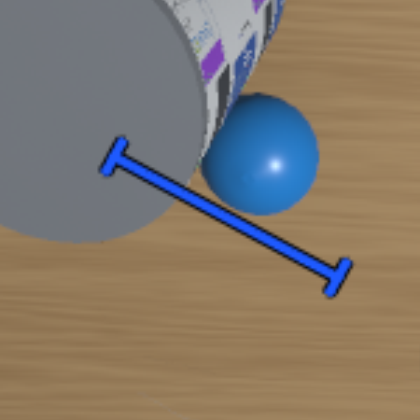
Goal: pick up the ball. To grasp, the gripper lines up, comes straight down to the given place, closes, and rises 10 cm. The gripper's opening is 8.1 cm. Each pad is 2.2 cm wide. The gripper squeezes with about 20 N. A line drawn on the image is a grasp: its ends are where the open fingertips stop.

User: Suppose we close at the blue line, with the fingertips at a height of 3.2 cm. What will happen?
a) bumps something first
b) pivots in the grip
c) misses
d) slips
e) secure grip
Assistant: d
